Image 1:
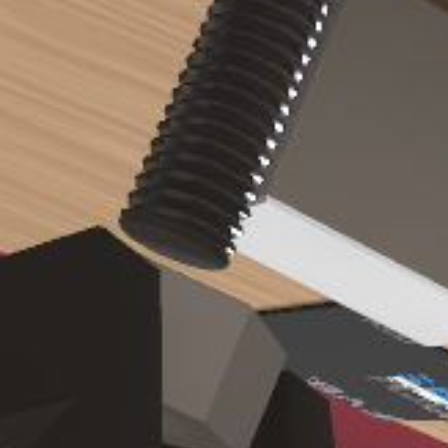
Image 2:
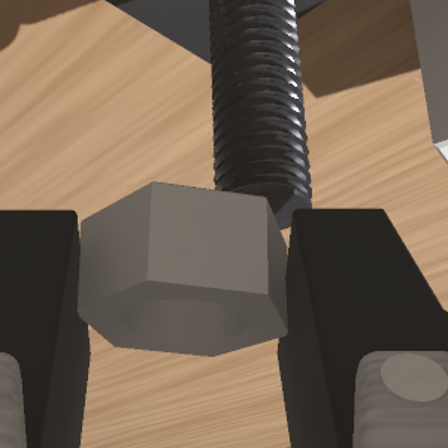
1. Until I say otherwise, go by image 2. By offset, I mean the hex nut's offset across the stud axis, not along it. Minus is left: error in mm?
-9 mm
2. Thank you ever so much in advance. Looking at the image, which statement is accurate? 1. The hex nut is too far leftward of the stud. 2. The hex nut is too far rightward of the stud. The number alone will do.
1
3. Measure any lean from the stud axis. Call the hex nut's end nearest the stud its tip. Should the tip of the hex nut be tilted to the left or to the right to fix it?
The tip should be tilted to the left.
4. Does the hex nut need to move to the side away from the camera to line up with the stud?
Yes
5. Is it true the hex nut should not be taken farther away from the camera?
No
